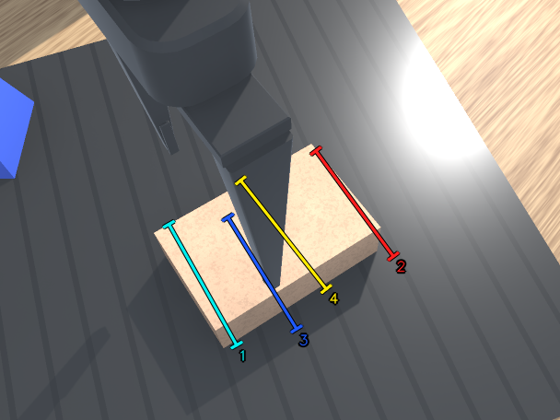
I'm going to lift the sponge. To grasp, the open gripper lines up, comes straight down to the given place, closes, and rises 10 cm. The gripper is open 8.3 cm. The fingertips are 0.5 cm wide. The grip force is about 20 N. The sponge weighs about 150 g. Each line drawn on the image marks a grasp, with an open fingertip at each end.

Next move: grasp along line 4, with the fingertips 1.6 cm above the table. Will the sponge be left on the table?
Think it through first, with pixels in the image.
Open fingertips: (240, 180) and (326, 289)
Way in: clear.
The fingers overlap it by 1.2 cm from their tips.
Width at the pads: 6.5 cm
Once gripped, the pads press on it head-on.
Weight: about 150 g
Center of mass: (269, 242), 0.9 cm horizontally from the middle of where it's gripped
The pads can hold that.
Answer: No
